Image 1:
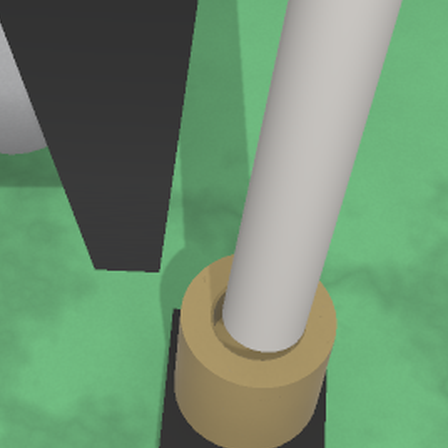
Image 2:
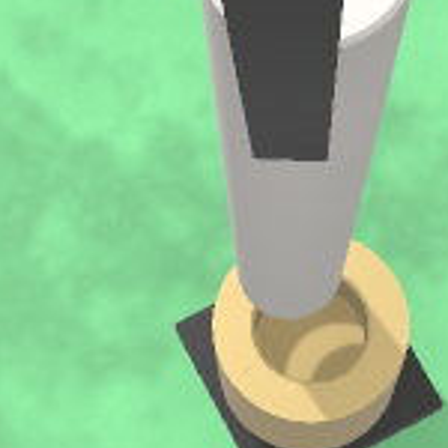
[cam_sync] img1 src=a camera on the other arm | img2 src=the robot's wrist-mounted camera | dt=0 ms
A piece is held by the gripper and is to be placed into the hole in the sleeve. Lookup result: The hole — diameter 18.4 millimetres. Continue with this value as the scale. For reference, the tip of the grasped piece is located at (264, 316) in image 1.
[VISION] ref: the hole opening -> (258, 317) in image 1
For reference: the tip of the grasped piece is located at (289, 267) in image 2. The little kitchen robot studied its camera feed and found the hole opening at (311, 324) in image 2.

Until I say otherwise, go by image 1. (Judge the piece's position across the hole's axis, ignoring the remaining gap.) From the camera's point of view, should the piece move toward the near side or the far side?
Toward the far side.
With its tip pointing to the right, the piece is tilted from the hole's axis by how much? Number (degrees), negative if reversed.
-2
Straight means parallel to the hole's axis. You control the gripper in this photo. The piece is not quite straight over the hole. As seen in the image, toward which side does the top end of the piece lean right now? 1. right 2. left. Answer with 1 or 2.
1
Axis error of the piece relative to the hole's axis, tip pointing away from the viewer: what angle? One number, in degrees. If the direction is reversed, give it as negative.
-6
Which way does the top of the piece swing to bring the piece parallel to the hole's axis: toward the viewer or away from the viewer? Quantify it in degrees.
toward, 6°
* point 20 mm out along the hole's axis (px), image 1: (268, 265)
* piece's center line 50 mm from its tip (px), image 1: (308, 143)
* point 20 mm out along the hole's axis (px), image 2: (313, 293)
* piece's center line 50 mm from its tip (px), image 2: (293, 200)
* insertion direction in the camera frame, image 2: [-0.01, 0.28, 0.96]
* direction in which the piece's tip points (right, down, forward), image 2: [-0.01, 0.18, 0.98]
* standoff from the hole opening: 12.6 mm
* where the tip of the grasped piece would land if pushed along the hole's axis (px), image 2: (289, 288)
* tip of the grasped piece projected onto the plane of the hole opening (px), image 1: (258, 348)
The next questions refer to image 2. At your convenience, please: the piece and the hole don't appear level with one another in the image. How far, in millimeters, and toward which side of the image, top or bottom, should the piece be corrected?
Toward the bottom, 6.0 mm
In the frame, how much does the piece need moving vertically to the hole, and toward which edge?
6.0 mm, toward the bottom edge
